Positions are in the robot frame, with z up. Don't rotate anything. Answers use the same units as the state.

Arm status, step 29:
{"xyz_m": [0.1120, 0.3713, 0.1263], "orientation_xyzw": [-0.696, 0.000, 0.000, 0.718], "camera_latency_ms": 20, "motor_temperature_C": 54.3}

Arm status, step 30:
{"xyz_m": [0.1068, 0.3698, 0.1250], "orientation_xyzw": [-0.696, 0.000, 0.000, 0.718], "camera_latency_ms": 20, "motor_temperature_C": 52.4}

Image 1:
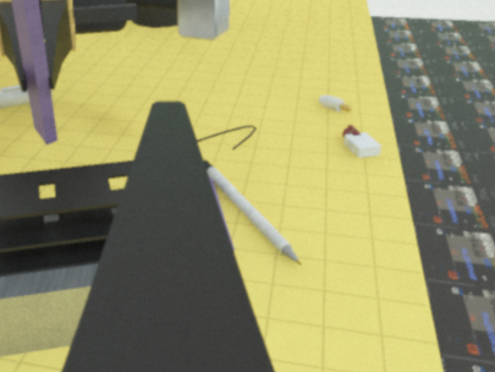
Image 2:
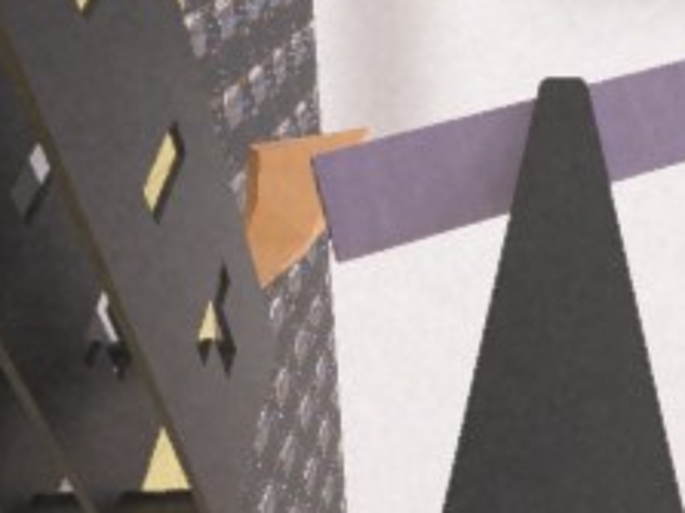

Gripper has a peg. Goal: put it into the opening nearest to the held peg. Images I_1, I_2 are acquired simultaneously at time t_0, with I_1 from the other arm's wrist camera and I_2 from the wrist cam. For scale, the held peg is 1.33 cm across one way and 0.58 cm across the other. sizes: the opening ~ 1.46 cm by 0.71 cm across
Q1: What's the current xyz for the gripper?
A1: [0.1068, 0.3698, 0.1250]
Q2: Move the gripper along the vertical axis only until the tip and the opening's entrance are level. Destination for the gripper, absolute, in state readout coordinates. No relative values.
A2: [0.1068, 0.3698, 0.1010]
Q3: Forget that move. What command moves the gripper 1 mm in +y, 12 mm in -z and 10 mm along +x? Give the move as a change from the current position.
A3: [0.0100, 0.0010, -0.0120]
